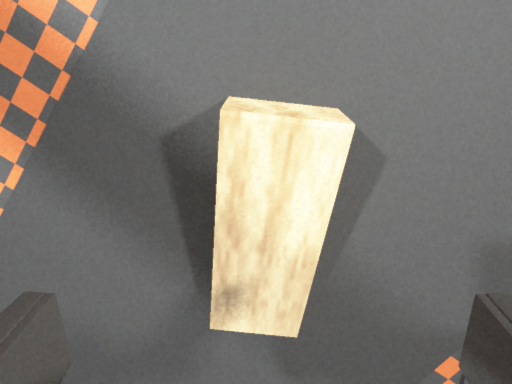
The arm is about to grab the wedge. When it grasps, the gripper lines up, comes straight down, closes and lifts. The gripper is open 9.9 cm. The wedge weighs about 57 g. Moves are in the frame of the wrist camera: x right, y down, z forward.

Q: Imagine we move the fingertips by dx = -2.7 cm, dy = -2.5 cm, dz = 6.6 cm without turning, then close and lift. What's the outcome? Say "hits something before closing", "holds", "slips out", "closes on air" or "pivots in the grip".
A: hits something before closing

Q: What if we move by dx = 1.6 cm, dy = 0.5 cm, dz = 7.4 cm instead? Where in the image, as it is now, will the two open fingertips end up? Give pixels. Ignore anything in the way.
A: (185, 279) and (409, 280)

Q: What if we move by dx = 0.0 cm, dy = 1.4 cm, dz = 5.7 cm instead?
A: (136, 311) and (385, 312)

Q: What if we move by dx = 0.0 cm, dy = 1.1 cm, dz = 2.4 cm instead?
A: (103, 334) and (422, 336)

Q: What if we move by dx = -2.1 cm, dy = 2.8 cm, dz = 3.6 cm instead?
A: (55, 372) and (344, 374)

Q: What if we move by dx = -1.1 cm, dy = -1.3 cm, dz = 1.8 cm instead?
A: (58, 262) and (393, 263)

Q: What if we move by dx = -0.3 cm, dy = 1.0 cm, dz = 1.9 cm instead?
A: (86, 340) and (419, 342)
